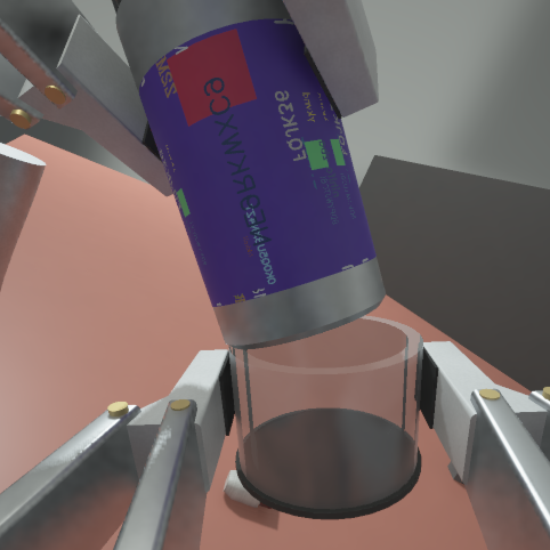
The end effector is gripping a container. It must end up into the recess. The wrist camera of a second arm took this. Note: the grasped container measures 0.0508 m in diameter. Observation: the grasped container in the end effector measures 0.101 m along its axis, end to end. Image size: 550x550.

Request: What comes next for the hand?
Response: Tilt the container's back end 15° right and 5° toward the camera, pivoting on its leading end. Move the container 6 mm right and 4 mm away from the camera. Then push it straight in.
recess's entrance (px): [324, 337]
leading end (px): [305, 322]
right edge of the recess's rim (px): [406, 335]
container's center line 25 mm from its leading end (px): [281, 242]
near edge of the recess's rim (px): [327, 368]
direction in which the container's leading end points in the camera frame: [0.29, 0.94, 0.20]
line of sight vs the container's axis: 80°
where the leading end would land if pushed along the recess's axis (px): [306, 342]
